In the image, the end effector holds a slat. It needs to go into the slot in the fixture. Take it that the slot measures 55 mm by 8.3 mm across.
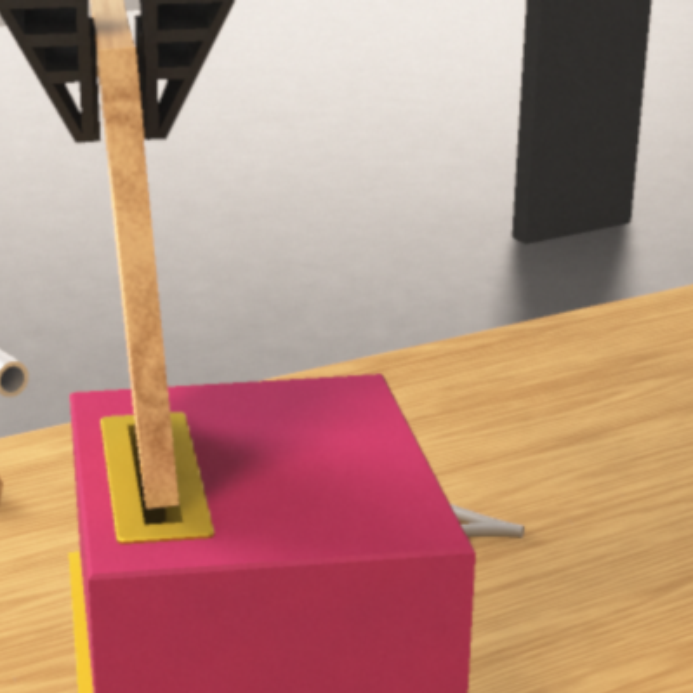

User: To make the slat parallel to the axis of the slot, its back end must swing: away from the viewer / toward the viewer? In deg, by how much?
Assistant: 0°
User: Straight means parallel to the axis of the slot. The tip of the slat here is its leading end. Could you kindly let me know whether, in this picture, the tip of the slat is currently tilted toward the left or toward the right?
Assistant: The tip is tilted toward the right.
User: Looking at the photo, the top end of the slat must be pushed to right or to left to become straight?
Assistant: right
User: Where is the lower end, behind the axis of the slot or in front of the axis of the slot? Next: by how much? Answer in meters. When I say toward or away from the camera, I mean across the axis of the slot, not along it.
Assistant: behind, 0.0038 m
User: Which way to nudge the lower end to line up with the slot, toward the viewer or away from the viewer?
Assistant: toward
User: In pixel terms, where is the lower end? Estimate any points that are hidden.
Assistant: [155, 456]
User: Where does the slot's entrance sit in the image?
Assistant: [153, 470]
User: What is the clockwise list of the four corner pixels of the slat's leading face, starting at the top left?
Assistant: [134, 412], [162, 409], [178, 505], [146, 508]
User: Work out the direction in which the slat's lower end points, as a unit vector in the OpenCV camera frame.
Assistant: [0.07, 0.87, 0.50]
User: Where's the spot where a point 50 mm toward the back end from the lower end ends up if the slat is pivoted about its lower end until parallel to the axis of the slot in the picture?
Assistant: [146, 240]
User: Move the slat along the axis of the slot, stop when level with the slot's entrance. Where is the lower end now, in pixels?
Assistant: [155, 463]
